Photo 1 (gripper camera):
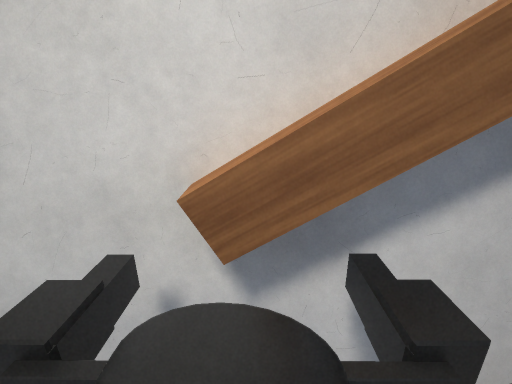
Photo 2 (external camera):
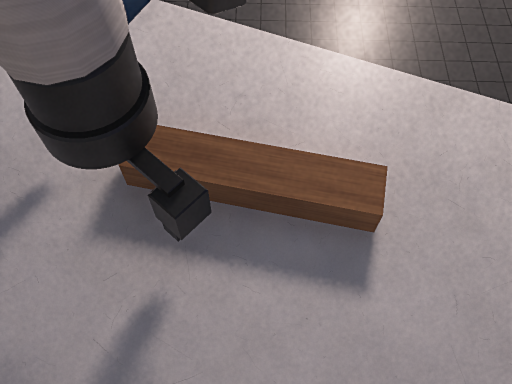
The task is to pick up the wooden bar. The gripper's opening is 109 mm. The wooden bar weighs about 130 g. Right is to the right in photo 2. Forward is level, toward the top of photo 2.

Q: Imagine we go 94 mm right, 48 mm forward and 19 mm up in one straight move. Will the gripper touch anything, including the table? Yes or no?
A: No
